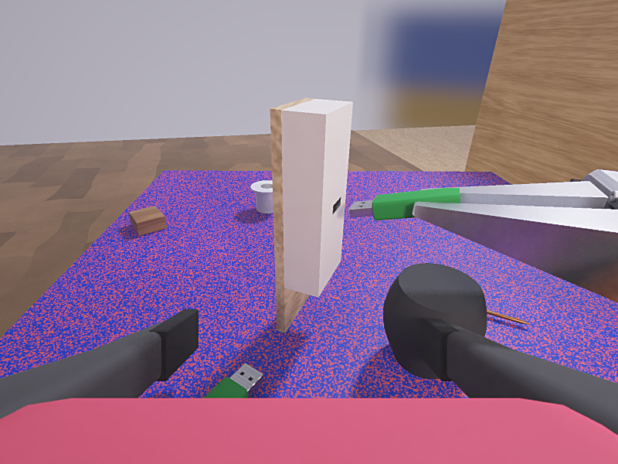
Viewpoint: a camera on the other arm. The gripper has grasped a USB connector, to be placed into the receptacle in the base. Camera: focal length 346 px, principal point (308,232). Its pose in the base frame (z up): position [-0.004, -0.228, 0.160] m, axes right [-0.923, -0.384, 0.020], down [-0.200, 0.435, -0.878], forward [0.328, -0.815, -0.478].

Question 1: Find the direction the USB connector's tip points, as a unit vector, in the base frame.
[0.96, 0.05, -0.27]

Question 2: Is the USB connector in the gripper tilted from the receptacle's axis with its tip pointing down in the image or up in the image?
down

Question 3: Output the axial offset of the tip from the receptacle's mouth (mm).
8

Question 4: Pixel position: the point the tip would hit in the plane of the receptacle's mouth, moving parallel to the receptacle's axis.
(336,207)

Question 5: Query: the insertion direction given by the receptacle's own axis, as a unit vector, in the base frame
[1.00, 0.00, 0.00]

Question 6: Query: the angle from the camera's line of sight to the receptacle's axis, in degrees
74

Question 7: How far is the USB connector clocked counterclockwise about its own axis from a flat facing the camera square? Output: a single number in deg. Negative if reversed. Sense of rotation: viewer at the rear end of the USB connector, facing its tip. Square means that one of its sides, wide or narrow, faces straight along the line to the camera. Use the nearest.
18

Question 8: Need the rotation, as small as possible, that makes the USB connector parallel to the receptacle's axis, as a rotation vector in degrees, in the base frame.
[0, -16, -3]

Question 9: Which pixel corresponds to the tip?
(351,209)

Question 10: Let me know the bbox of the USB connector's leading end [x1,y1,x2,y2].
[347, 201, 355, 218]

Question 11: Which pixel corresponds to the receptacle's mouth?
(336,205)

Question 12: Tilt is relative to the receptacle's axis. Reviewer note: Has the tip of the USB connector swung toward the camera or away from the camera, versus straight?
The tip has swung 4° away from the camera.

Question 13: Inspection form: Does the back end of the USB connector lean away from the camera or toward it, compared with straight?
The back end leans 4° toward the camera.

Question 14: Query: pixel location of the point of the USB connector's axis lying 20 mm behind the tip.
(392,206)
